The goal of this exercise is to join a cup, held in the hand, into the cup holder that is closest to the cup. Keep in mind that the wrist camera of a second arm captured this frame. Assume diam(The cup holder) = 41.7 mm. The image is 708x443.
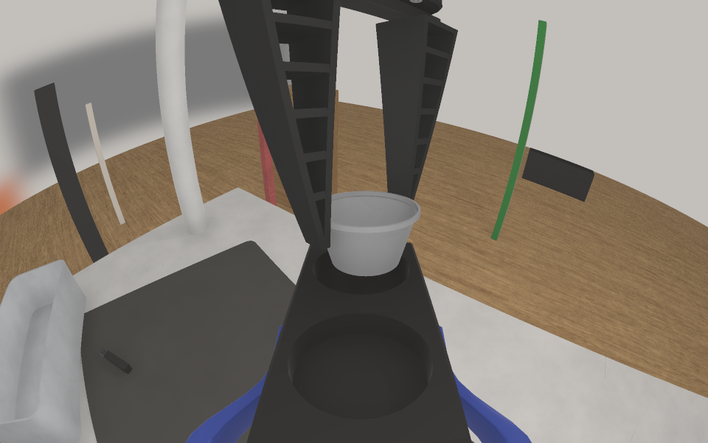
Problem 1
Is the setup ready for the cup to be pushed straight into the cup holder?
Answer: Yes. It's lined up and straight, so guide it straight in.

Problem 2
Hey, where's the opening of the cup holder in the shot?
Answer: [361, 266]

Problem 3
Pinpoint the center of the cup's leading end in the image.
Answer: [365, 258]

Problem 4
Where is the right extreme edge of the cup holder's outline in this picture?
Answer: [408, 266]

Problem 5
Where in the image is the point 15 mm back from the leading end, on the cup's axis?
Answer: [365, 226]

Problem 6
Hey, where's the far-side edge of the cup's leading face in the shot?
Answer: [365, 243]

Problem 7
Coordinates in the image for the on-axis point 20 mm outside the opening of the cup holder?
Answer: [361, 223]

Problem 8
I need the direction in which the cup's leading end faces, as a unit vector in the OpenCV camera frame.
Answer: [0.01, 0.93, 0.37]

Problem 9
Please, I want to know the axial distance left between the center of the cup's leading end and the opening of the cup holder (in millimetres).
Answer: 2 mm

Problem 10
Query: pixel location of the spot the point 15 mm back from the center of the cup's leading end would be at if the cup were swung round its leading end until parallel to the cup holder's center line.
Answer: [365, 226]

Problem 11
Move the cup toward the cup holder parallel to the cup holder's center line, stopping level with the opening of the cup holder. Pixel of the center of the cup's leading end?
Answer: [365, 263]
